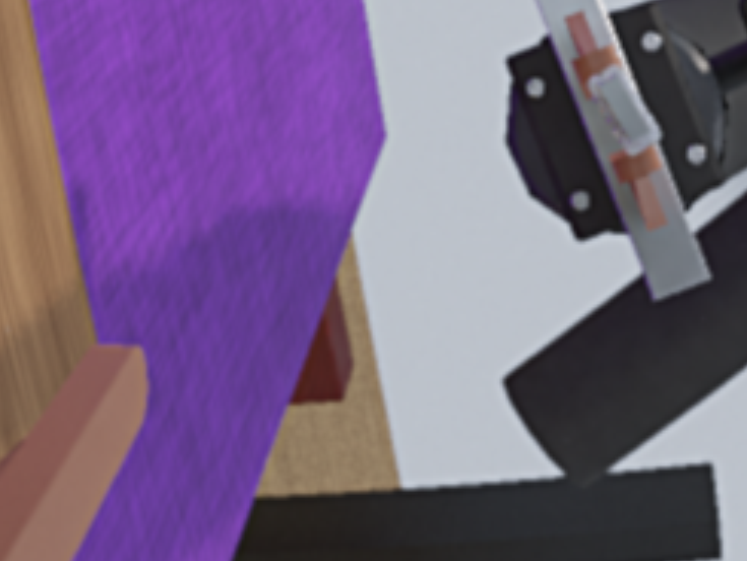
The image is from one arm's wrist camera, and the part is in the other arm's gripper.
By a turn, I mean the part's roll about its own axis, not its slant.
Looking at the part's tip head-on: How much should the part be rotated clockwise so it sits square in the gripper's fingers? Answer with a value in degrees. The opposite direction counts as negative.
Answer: +10
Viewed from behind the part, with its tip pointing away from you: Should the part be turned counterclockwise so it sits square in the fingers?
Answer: yes
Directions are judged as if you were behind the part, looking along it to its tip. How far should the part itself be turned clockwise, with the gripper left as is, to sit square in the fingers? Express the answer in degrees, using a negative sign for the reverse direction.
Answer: -10
